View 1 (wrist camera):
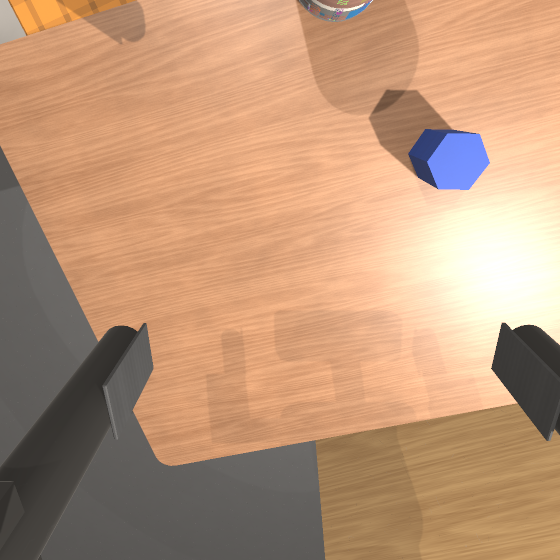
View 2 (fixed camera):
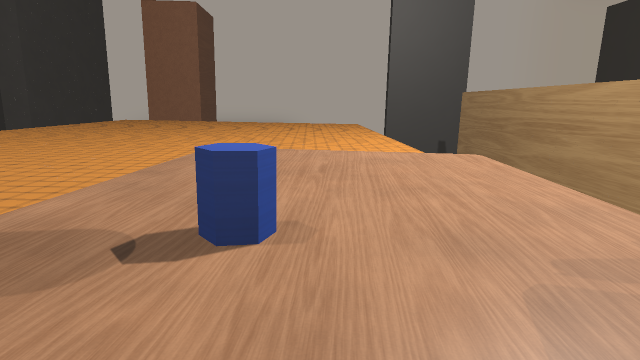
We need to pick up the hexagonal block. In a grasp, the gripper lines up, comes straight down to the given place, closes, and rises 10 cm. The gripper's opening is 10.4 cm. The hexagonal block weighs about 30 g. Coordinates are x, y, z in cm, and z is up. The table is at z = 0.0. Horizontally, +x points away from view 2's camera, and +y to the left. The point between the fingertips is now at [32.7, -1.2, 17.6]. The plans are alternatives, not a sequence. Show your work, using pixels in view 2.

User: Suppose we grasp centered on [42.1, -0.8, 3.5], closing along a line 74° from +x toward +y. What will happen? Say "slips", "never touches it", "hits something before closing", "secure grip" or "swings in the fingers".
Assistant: Open fingertips: [147, 151] and [359, 164]
Their height above the table: 3.5 cm
Way in: clear.
The fingers overlap it by 0.5 cm from their tips.
Width at the pads: 3.0 cm
Once gripped, the pads press on it head-on.
Weight: about 30 g
Center of mass: [237, 190], 0.2 cm horizontally from the middle of where it's gripped
The pads can hold that.
Answer: secure grip

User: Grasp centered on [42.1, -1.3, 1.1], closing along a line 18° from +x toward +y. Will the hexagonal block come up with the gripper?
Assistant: Open fingertips: [243, 185] and [277, 251]
Their height above the table: 1.1 cm
Way in: clear.
The fingers overlap it by 2.9 cm from their tips.
Width at the pads: 3.1 cm
Once gripped, the pads press on it head-on.
Weight: about 30 g
Center of mass: [237, 190], 0.9 cm horizontally from the middle of where it's gripped
The pads can hold that.
Answer: Yes

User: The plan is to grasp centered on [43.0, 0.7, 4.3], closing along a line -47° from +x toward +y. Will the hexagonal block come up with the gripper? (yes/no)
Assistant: Open fingertips: [88, 144] and [300, 133]
Their height above the table: 4.3 cm
Way in: clear.
Between the pads: nothing. They close 0.3 cm short of it.
Answer: no

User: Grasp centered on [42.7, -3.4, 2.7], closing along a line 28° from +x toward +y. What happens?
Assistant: Open fingertips: [265, 159] and [366, 200]
Their height above the table: 2.7 cm
Way in: clear.
Between the pads: nothing. They close 0.4 cm to the side of it.
Answer: The fingers miss it, and close on air.
